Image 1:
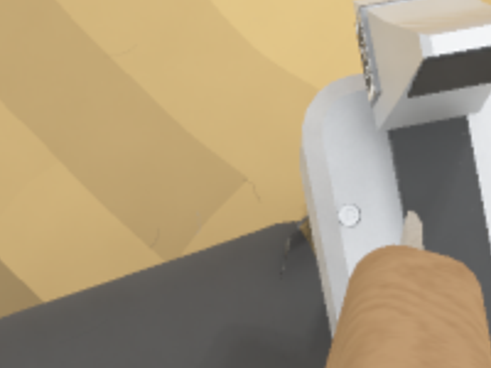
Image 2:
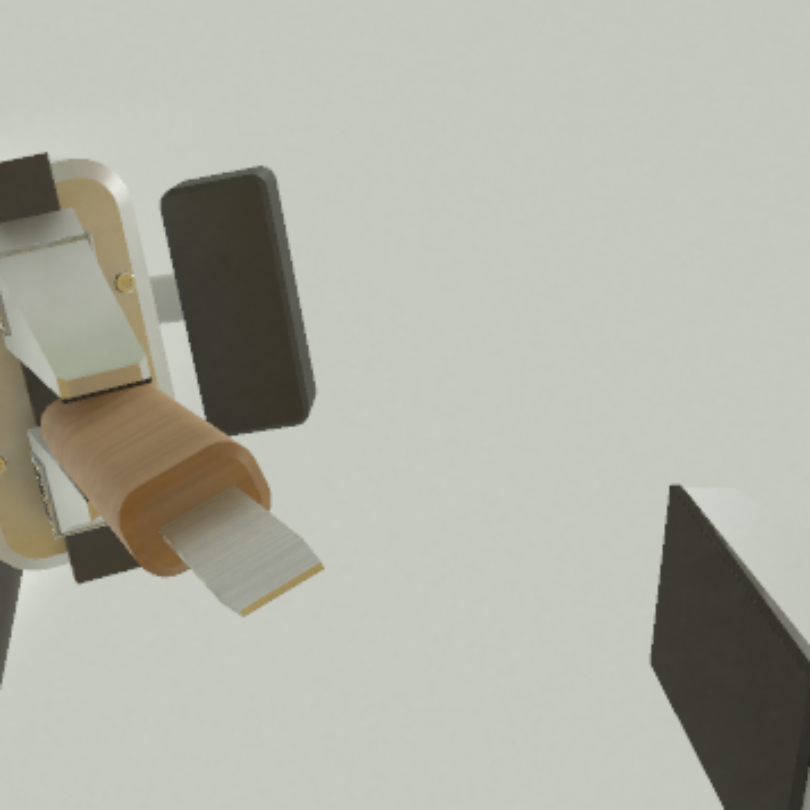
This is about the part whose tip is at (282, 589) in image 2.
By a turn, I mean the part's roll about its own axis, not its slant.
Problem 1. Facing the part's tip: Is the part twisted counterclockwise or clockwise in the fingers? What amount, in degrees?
Counterclockwise, 15°
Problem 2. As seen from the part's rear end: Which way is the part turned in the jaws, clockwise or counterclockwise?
Clockwise
